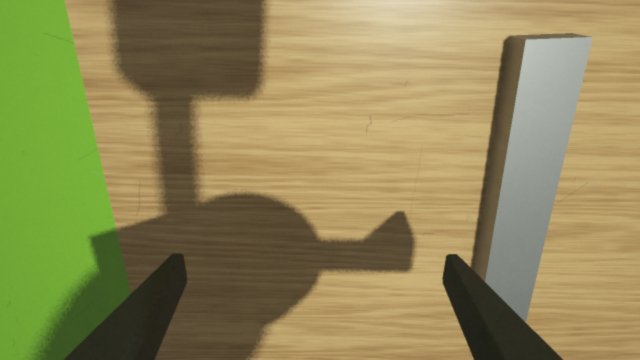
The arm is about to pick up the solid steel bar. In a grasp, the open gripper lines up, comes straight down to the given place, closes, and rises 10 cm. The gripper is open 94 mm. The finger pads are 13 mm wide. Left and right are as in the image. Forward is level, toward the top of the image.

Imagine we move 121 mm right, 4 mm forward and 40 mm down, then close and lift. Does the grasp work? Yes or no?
Yes

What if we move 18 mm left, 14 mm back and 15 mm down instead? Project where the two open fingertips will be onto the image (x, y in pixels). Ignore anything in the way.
(157, 273) and (386, 273)

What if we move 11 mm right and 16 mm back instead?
(219, 301) and (466, 302)

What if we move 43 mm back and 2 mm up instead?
(199, 355) and (431, 355)

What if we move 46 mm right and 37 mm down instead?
(314, 214) and (524, 215)

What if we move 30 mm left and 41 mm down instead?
(144, 211) and (352, 212)

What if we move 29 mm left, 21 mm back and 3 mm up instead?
(113, 318) and (363, 318)

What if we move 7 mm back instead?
(188, 281) and (441, 282)
